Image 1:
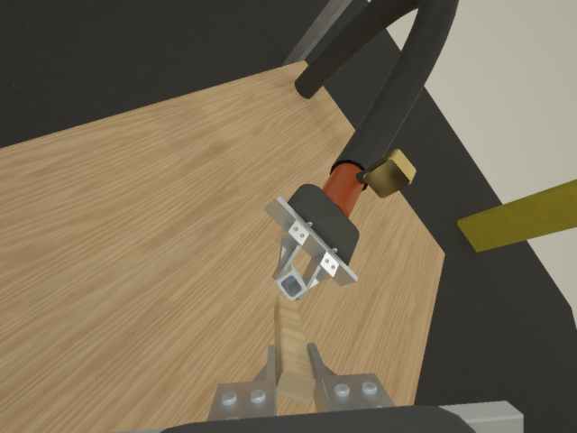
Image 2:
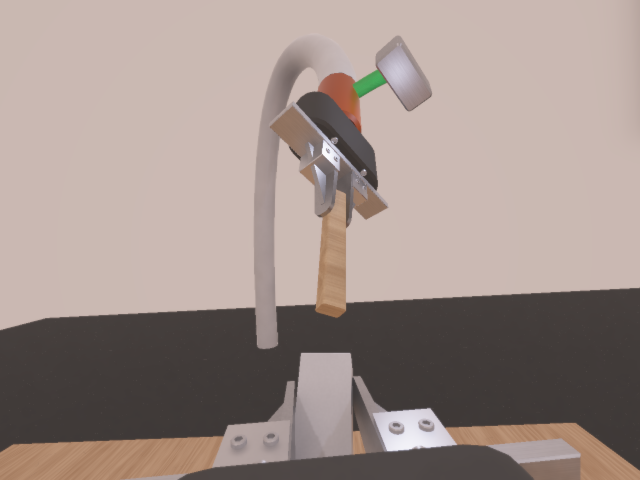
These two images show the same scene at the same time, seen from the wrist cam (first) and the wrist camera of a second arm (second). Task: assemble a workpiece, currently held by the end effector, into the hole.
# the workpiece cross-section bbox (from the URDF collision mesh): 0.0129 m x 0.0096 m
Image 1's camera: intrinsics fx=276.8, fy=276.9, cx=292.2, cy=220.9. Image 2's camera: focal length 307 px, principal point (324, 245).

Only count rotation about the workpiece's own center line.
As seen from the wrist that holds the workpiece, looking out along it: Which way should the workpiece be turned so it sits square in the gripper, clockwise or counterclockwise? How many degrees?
22.3 degrees counterclockwise
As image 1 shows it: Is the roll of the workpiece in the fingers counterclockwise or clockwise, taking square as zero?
Clockwise
